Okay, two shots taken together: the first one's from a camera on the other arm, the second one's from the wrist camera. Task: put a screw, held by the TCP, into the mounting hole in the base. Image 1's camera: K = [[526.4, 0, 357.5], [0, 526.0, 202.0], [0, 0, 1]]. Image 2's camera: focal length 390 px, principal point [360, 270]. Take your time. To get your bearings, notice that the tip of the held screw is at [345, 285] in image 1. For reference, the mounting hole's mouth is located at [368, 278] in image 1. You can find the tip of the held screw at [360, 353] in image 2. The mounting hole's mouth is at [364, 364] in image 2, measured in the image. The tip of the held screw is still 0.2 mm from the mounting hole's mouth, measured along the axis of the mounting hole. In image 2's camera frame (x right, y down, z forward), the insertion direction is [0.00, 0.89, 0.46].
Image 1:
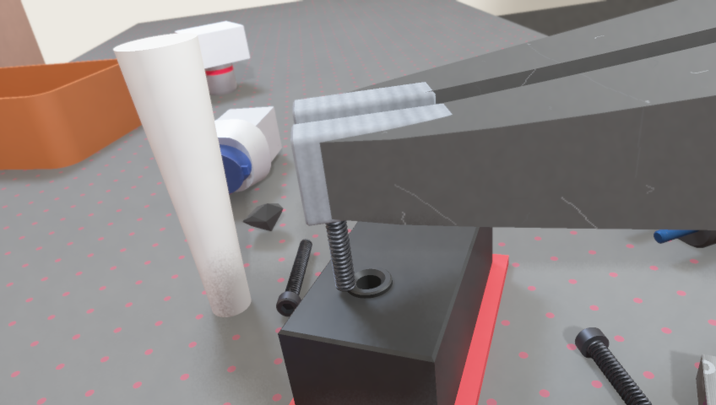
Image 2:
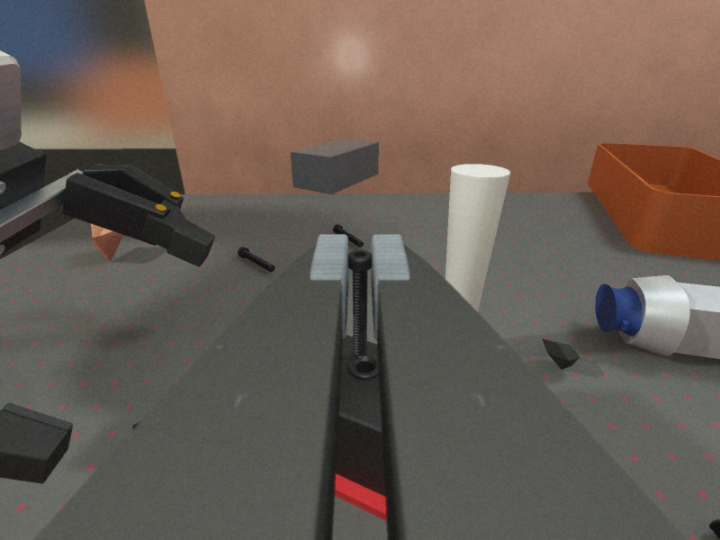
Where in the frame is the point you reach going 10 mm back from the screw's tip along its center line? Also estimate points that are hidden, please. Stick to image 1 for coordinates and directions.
[340, 250]
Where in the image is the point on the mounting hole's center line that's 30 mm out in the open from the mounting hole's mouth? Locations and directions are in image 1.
[353, 165]
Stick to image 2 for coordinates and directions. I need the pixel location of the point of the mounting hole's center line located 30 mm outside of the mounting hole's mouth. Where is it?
[365, 288]
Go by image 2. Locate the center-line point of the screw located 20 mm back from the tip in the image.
[360, 305]
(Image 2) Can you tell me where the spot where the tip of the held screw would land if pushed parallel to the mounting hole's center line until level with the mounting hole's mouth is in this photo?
[360, 353]
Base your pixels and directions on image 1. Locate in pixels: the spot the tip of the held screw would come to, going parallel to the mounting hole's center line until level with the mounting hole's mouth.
[346, 286]
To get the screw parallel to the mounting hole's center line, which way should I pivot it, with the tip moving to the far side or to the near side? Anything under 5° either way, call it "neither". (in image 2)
neither
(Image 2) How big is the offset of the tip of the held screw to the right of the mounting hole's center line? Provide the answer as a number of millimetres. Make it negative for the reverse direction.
-1.7
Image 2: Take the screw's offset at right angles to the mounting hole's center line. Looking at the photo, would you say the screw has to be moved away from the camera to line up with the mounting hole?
No
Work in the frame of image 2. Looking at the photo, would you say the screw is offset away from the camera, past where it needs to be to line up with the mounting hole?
Yes
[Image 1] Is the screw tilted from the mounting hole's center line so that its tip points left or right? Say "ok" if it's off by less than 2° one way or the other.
ok
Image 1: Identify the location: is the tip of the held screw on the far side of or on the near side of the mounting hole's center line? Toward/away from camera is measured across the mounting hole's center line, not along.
Near side
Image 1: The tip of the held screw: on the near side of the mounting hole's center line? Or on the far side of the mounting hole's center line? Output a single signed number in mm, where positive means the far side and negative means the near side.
-1.7
